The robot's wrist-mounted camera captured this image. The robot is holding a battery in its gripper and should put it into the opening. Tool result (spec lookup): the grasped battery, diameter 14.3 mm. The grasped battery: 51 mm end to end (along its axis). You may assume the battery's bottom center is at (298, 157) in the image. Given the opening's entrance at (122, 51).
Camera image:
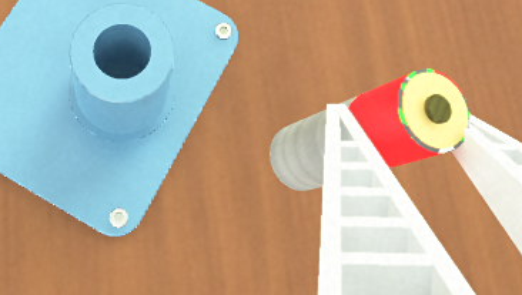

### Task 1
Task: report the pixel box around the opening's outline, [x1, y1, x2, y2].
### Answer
[93, 24, 151, 78]

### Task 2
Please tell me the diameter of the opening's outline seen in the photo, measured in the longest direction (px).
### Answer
58 px

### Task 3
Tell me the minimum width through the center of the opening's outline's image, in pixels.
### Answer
55 px

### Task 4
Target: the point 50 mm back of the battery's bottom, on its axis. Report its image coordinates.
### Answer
(435, 109)

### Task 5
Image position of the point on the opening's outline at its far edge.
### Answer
(131, 25)

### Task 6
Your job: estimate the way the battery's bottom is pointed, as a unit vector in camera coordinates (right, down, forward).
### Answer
[-0.33, 0.37, 0.87]

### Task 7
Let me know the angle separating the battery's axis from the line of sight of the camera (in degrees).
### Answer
29 degrees

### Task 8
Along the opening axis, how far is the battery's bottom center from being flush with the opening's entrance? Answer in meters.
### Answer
0.0186 m

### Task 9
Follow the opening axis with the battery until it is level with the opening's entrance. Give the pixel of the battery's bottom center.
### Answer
(283, 175)

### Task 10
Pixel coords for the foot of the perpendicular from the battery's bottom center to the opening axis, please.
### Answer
(122, 24)

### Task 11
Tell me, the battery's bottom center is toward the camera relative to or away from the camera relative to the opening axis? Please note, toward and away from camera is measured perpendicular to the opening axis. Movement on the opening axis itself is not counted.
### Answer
Toward

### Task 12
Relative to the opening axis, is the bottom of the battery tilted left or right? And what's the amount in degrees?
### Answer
Left, 16 degrees

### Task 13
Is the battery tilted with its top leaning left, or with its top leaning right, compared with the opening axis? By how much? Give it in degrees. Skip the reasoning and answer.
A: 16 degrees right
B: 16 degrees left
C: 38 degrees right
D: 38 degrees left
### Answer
A

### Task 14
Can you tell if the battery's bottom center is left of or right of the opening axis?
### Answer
Right

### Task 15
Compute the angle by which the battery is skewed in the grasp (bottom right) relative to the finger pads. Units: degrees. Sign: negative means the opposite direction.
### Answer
-19

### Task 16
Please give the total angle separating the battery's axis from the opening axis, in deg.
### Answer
17 degrees
